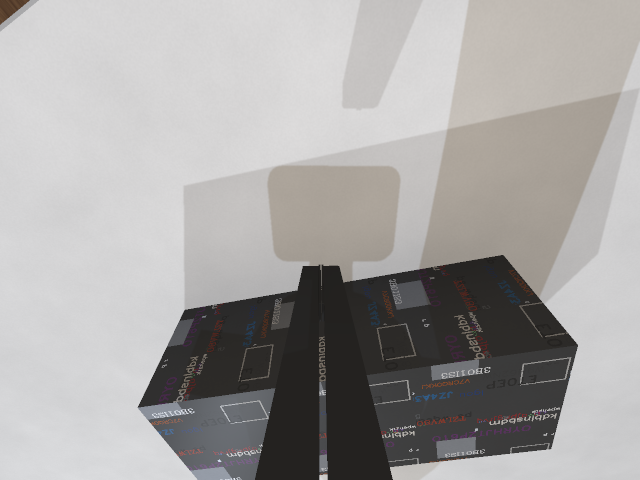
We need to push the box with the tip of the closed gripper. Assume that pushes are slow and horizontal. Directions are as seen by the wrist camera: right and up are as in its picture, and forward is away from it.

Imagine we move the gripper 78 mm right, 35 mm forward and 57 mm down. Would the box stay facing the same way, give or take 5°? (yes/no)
no
